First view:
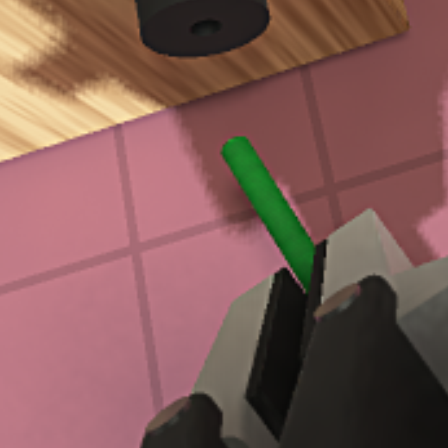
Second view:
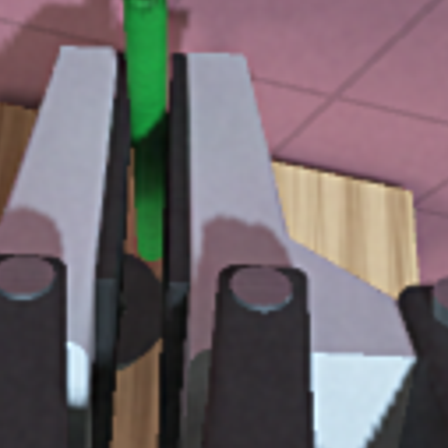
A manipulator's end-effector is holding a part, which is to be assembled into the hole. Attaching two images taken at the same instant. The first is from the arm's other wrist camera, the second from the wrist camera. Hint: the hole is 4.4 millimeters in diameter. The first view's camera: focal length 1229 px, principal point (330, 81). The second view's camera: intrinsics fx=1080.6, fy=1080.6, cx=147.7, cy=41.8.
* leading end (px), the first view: (232, 144)
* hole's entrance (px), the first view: (205, 27)
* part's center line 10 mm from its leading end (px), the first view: (270, 204)
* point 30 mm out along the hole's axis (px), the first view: (243, 241)
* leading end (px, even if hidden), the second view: (151, 248)
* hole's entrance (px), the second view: (112, 304)
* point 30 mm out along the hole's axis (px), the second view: (186, 237)
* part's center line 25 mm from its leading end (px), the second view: (149, 171)
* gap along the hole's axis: 15.6 mm
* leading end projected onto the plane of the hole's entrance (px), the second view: (116, 281)
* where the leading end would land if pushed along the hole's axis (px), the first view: (213, 38)
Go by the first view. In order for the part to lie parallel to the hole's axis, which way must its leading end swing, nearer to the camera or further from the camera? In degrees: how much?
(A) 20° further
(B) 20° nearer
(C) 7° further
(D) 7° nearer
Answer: D
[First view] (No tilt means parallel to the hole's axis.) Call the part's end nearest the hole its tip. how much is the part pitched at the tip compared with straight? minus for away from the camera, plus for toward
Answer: -7°
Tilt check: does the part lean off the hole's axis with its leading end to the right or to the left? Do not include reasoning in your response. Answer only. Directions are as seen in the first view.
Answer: left
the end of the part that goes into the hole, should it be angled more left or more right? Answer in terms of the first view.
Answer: right
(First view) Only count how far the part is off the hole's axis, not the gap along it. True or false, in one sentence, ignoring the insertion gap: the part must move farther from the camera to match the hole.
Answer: False, it must not move farther from the camera.
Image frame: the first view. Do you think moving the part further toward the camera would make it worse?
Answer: No
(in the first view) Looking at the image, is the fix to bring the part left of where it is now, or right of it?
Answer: The fix is to bring it left.
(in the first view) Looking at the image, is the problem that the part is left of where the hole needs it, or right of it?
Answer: It's right of it.
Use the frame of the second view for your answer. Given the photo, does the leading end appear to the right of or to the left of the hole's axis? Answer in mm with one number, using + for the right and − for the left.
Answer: 0.6
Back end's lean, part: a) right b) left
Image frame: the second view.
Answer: b
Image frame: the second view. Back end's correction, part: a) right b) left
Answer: a
